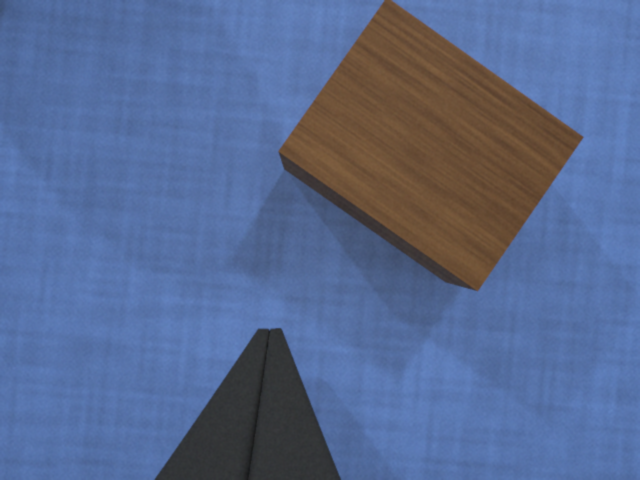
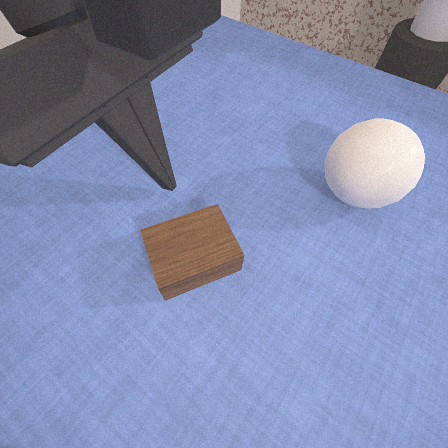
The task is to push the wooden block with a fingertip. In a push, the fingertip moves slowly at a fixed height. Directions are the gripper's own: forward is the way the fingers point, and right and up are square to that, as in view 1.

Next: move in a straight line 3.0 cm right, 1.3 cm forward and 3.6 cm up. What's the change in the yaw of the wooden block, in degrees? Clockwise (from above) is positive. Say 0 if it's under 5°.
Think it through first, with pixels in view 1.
The push goes from (270, 345) to (386, 194).
In view 1, it goes mostly up.
The center of mass is at (419, 154). Projected to the push's height, it's at (414, 158).
The push's line passes through the center of mass.
Pushing up, through the center of mass, slides it with almost no turn.
Answer: 0

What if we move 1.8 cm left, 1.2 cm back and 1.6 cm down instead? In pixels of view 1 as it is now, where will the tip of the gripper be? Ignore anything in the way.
(195, 433)

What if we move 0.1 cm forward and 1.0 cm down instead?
(272, 373)
